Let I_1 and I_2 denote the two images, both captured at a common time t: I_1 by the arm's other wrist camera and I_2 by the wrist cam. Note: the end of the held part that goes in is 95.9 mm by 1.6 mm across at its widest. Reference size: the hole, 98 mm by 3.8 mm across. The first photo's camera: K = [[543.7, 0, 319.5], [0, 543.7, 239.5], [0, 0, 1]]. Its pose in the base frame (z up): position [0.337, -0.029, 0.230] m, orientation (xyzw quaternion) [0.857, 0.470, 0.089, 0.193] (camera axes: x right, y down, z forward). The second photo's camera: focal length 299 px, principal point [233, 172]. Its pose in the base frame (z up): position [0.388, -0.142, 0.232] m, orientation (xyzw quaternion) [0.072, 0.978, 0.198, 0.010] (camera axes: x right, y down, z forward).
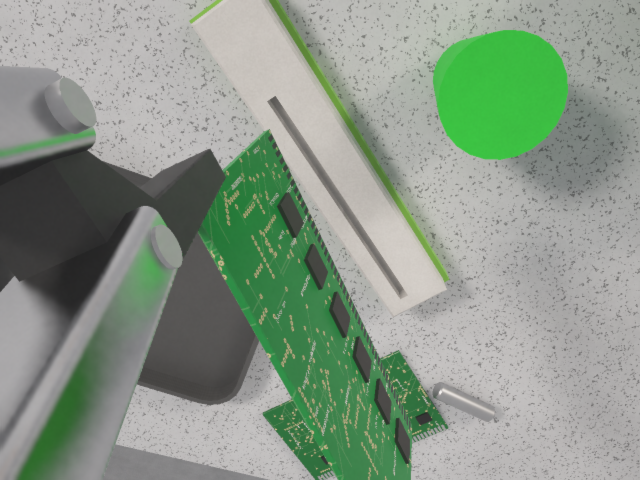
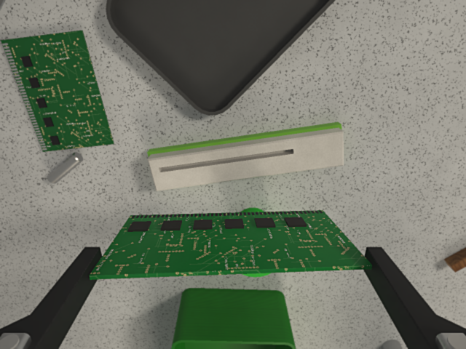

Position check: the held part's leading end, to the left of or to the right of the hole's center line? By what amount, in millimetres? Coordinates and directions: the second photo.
2.2 mm right
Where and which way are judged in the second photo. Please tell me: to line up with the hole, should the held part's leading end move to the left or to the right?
left
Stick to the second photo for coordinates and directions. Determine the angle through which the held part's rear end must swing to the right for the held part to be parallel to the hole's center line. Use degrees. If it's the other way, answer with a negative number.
-2
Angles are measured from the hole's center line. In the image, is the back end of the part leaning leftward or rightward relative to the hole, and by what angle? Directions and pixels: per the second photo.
Rightward, 2°
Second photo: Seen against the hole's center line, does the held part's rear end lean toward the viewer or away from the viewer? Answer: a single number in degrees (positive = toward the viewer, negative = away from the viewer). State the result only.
8
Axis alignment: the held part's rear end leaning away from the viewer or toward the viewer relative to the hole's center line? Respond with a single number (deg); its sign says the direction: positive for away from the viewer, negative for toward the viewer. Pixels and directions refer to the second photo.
-8
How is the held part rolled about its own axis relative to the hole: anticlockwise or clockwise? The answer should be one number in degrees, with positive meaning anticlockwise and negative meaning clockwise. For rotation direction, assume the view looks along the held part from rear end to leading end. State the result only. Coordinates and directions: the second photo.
-8
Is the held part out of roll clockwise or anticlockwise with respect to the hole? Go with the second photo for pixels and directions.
clockwise
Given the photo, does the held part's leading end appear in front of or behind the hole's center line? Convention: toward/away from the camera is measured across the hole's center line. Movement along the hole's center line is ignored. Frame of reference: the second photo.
behind
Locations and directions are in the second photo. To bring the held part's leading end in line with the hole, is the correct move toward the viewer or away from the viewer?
toward
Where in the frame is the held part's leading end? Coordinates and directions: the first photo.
[345, 293]
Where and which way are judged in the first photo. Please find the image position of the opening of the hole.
[342, 205]
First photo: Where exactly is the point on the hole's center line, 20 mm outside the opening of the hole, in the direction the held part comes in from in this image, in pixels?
[343, 225]
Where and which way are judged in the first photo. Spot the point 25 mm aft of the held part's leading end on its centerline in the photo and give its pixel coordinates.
[332, 348]
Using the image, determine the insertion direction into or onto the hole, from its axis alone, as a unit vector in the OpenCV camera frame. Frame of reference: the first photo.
[0.03, -0.41, 0.91]
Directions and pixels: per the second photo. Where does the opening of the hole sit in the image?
[225, 160]
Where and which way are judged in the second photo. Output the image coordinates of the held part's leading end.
[228, 214]
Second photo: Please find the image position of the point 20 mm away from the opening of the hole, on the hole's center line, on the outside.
[225, 171]
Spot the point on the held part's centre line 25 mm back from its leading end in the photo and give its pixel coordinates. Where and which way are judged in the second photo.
[230, 237]
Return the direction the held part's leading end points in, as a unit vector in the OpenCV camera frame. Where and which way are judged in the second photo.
[-0.06, -0.26, 0.96]
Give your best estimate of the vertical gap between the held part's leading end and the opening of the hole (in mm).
72.6
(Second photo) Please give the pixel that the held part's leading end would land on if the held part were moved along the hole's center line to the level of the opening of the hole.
[228, 162]
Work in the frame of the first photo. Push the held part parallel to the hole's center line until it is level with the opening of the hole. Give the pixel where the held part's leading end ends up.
[343, 199]
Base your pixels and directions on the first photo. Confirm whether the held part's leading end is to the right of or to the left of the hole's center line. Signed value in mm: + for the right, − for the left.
0.2
